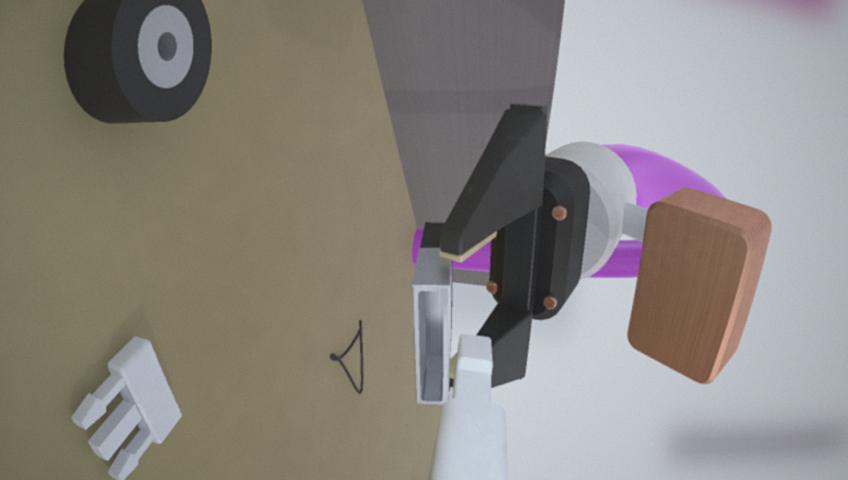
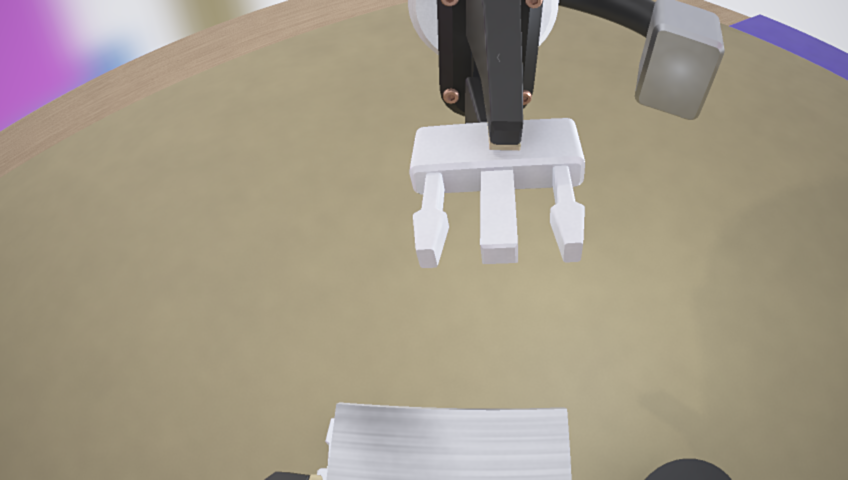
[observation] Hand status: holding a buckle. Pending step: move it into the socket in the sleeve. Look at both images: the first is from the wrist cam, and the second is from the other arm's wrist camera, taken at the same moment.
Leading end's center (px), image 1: [462, 401]
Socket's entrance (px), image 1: [431, 350]
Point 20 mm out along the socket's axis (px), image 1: [425, 407]
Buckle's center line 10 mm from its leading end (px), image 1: [459, 438]
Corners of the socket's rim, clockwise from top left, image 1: [417, 290], [443, 291], [443, 401], [420, 401]
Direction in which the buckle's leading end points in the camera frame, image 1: [0.12, -0.33, 0.94]
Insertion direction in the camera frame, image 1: [0.08, -0.37, 0.93]
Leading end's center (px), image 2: [499, 255]
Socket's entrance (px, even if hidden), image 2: [451, 415]
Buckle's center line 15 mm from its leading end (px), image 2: [498, 196]
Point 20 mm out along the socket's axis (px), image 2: [454, 308]
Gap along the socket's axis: 26.5 mm
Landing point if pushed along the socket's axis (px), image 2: [505, 401]
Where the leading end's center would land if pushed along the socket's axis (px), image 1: [463, 324]
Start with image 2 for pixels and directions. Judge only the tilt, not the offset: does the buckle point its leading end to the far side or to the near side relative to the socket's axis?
Near side
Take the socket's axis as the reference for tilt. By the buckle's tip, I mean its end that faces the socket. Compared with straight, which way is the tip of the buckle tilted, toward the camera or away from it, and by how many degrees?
Toward the camera, 3°
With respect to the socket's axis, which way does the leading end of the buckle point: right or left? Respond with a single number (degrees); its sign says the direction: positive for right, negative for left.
-2
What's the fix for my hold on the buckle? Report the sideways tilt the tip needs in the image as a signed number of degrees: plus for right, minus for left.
2°
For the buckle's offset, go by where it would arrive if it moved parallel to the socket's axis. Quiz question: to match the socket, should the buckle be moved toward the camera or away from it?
Away from it
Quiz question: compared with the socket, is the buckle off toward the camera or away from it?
Toward it
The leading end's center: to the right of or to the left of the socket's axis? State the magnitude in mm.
8.2 mm right
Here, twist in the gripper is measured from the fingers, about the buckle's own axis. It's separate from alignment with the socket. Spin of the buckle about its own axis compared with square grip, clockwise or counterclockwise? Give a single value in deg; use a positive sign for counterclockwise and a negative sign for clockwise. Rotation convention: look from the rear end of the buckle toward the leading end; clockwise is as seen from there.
-7
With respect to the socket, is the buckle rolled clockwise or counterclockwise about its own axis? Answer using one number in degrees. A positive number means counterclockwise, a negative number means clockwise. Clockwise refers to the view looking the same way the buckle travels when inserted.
-7
